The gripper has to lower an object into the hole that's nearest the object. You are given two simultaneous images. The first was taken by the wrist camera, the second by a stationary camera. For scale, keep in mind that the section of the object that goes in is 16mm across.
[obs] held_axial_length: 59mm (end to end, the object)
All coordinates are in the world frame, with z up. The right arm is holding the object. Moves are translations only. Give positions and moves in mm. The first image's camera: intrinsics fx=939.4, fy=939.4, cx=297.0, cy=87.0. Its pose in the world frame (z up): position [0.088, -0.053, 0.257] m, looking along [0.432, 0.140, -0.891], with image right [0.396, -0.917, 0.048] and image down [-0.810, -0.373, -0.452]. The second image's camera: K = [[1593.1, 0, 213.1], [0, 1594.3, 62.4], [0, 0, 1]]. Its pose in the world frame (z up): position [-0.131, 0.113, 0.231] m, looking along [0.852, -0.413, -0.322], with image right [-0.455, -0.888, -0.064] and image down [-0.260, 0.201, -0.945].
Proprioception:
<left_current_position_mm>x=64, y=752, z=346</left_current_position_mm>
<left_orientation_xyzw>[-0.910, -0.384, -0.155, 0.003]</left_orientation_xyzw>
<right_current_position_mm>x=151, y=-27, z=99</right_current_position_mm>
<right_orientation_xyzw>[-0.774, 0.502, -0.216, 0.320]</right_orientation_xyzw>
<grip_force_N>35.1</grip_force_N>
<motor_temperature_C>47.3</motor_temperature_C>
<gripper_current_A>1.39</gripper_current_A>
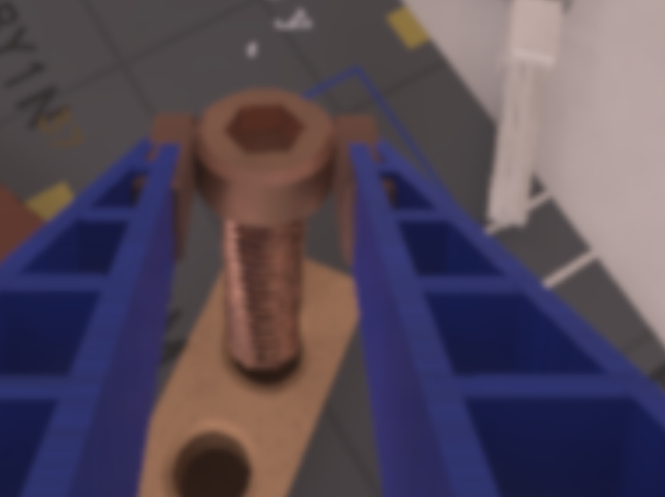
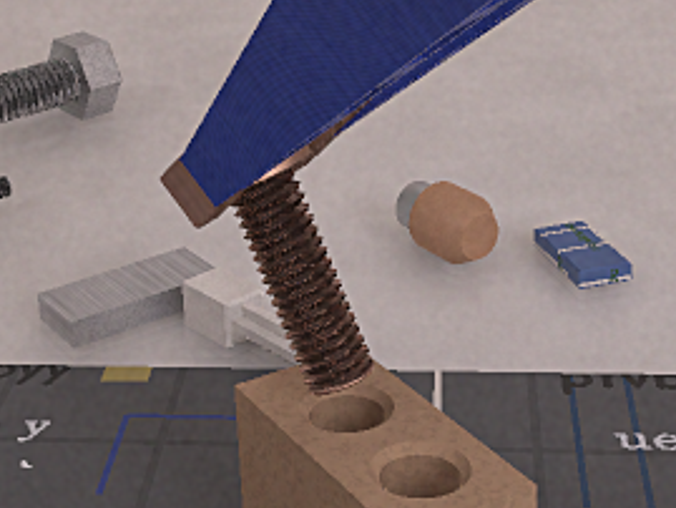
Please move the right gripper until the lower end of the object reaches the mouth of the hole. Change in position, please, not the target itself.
x=0, y=-1, z=-7

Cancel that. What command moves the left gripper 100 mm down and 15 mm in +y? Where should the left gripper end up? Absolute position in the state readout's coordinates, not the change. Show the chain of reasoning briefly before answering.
Now at x=64, y=752, z=346
Move by x=0, y=15, z=-100
x: 64 + 0 = 64
y: 752 + 15 = 767
z: 346 - 100 = 246
Answer: x=64, y=767, z=246
